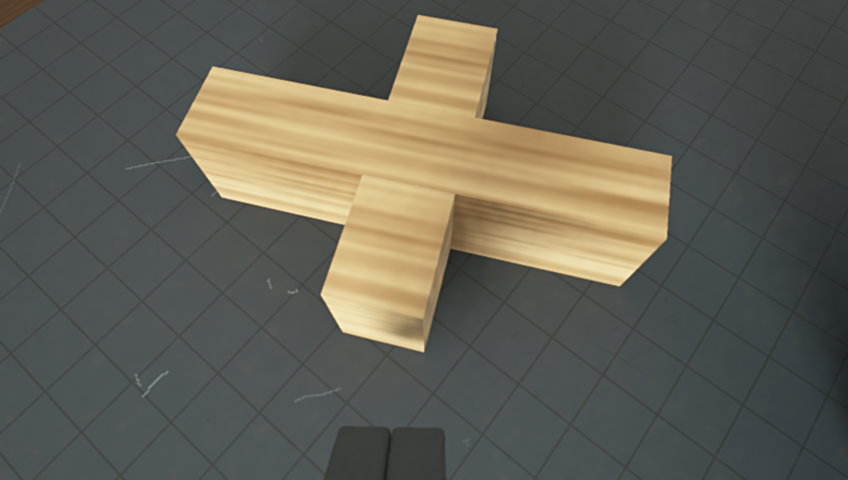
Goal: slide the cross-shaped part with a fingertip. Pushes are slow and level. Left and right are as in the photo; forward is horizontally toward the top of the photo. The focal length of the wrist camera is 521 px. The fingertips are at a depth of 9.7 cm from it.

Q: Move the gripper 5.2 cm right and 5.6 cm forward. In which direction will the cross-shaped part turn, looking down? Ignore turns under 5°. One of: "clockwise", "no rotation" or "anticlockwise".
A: anticlockwise
